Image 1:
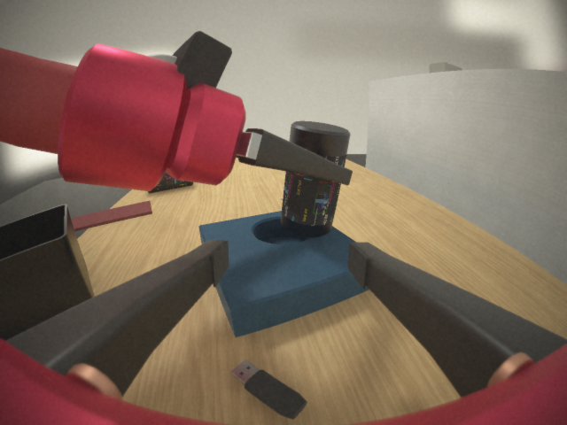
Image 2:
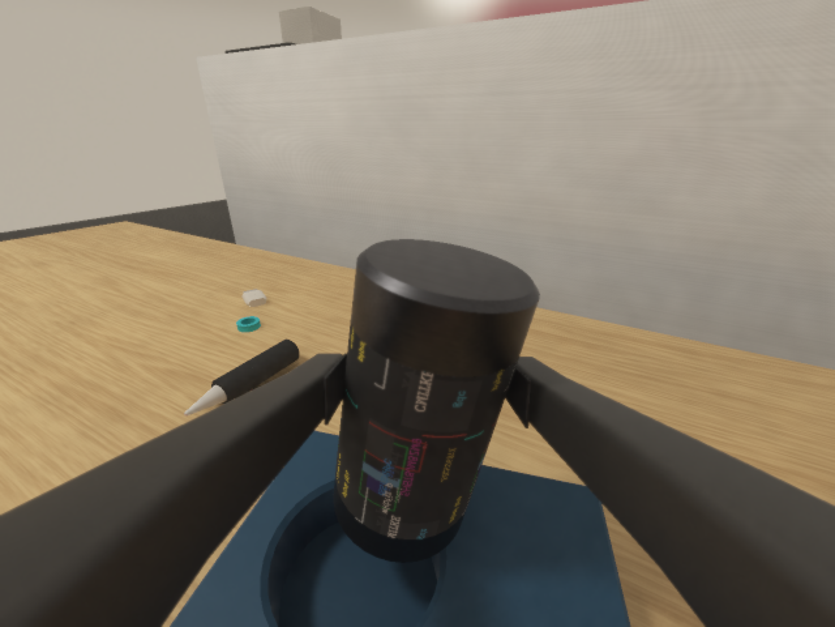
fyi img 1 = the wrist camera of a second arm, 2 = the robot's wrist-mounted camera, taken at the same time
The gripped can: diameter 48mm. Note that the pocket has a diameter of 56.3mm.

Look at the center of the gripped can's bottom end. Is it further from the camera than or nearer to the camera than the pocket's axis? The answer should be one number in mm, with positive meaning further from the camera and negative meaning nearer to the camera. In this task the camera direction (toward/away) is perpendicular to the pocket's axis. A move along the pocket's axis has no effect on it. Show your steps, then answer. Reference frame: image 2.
Image 2: leading end at (399, 496), pocket at (356, 549)
Image 1: leading end at (305, 224), pocket at (283, 228)
Let g be the gap along the axis, d the offset away from image 2's camera, and s the offset to the right in image 2
s ≈ 15.8 mm
In image 2 it looks 13.1 mm out along the axis: 0.51 g + 0.85 d - 0.09 s = 13.1
In image 1 it looks 4.0 mm out along the axis: 0.9 g + 0.32 d - 0.3 s = 4.0
Solving: g = 4.6 mm, d = 14.3 mm
So: 14.3
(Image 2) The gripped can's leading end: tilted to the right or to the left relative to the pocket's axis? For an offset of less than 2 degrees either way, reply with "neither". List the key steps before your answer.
Leading end at (399, 496)
50 mm back along its center line: (422, 389)
If it were straight, that would be at (397, 388)
The difference has a component of 24.6 px to the right
At about 3.21 px/mm, that's 24.6 / 3.21 = 7.7 mm
Its top leans asin(7.7 / 50) = 9° that way, so its leading end points to the left
So: left
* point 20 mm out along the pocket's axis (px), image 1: (282, 208)
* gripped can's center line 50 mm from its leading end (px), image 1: (314, 173)
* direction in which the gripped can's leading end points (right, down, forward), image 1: [-0.10, 0.87, 0.48]
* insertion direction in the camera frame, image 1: [0.01, 0.93, 0.38]
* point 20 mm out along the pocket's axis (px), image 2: (352, 511)
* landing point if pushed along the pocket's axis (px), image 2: (399, 504)
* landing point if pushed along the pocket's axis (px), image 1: (305, 228)
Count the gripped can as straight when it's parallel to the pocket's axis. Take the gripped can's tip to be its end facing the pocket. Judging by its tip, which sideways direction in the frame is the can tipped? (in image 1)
Left
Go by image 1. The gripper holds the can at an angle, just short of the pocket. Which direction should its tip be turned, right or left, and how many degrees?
Right, 6 degrees
